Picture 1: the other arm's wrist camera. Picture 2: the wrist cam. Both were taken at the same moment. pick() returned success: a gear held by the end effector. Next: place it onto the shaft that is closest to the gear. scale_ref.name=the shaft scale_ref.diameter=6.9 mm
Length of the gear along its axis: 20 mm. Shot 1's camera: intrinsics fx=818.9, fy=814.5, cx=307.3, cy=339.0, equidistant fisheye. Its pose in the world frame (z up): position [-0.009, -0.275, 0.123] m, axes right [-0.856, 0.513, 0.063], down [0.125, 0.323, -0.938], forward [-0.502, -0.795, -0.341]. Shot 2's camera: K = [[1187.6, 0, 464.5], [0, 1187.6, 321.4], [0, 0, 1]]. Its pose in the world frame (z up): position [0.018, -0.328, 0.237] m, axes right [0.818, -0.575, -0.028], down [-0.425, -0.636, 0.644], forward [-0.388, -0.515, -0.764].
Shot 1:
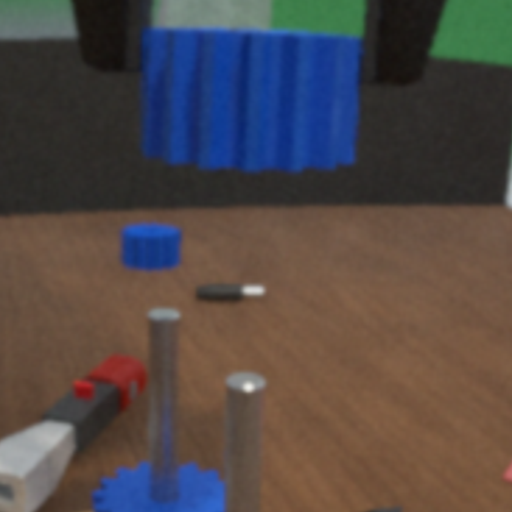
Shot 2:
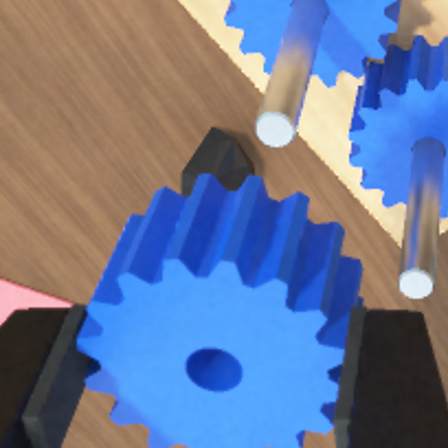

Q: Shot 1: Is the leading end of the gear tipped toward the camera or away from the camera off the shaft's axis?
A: away
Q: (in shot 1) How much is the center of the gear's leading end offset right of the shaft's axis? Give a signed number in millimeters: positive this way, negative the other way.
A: -1.3
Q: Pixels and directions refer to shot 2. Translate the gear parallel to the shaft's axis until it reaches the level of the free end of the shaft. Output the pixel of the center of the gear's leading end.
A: (282, 131)
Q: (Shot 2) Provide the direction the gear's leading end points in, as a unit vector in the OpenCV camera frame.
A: [0.03, -0.61, 0.79]
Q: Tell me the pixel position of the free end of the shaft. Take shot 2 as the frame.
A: (274, 131)
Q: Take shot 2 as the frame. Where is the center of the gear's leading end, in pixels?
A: (241, 279)
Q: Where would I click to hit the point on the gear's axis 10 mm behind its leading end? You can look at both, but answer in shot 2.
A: (228, 323)
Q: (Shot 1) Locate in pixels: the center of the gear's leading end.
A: (247, 151)
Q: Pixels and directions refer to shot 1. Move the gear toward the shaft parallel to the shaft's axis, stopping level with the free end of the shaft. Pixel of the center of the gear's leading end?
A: (238, 378)
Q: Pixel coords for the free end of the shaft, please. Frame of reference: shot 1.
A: (246, 379)
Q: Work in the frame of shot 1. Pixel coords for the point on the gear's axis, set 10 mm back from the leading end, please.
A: (250, 90)
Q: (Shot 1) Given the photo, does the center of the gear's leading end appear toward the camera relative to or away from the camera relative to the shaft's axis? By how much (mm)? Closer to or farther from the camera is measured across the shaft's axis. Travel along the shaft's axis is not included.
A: 0.3 mm away
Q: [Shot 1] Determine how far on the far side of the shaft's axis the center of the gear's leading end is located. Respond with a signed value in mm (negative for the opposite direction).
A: 0.3
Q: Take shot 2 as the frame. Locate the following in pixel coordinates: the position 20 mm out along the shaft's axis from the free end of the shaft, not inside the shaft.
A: (254, 199)
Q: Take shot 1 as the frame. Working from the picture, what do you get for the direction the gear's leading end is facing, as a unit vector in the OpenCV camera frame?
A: [-0.06, 0.92, 0.38]
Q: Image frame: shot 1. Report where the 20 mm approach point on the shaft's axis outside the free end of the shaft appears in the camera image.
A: (250, 268)
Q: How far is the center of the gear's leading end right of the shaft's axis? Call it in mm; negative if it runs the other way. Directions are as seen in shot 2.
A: 1.3
